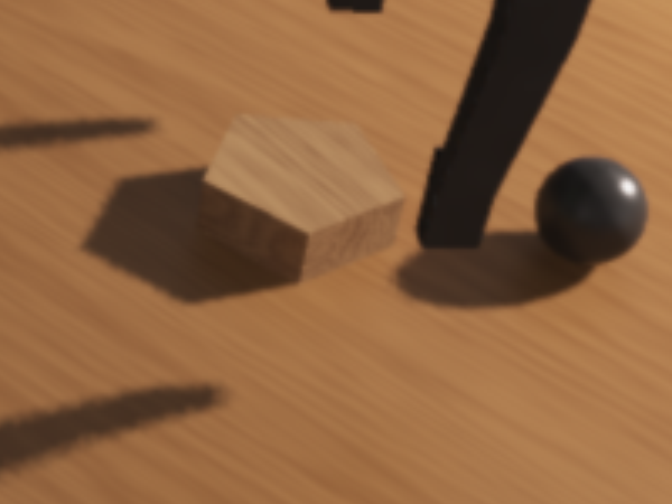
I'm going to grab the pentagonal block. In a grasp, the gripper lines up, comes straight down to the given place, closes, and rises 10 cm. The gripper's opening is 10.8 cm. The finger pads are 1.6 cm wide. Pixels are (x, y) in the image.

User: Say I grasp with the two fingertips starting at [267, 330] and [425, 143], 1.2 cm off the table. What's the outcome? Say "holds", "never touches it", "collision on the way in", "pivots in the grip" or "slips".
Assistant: slips
